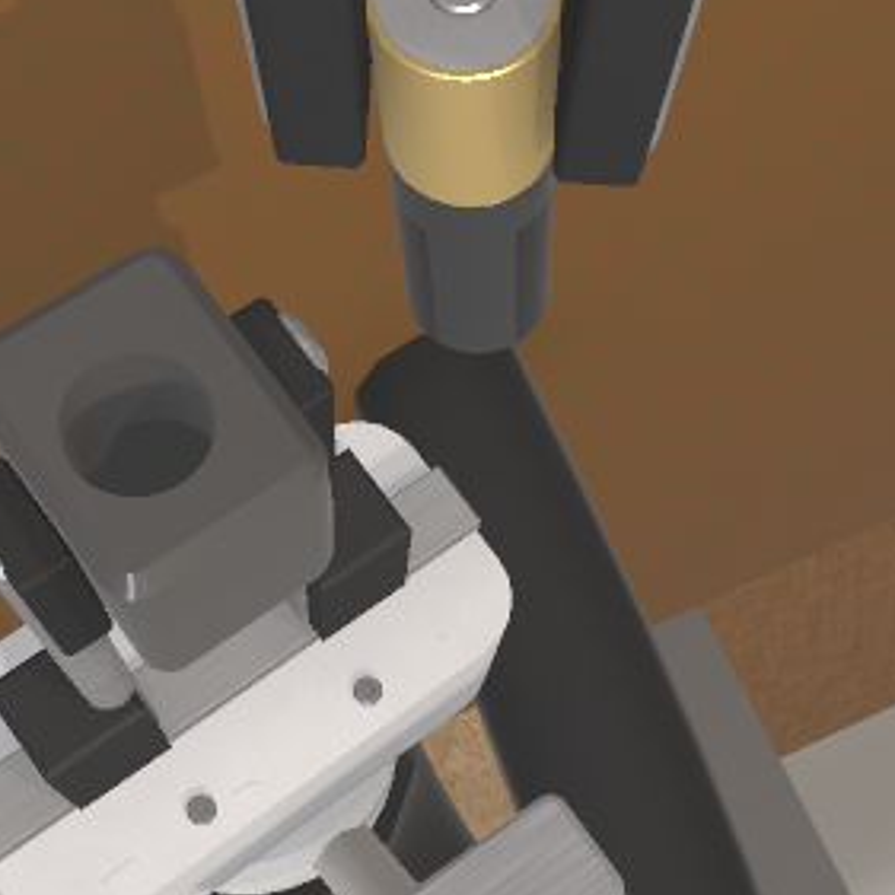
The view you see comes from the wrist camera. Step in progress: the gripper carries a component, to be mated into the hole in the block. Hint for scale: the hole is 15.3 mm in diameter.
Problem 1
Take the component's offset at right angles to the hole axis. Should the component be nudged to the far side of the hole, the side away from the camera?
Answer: No
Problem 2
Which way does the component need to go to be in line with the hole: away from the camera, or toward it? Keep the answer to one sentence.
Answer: It needs to go toward the camera.
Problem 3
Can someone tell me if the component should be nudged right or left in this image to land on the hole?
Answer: It should be nudged left.
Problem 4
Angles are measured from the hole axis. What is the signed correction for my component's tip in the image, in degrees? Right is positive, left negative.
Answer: -5°
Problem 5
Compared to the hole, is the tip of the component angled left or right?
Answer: Right.
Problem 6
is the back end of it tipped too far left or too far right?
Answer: left
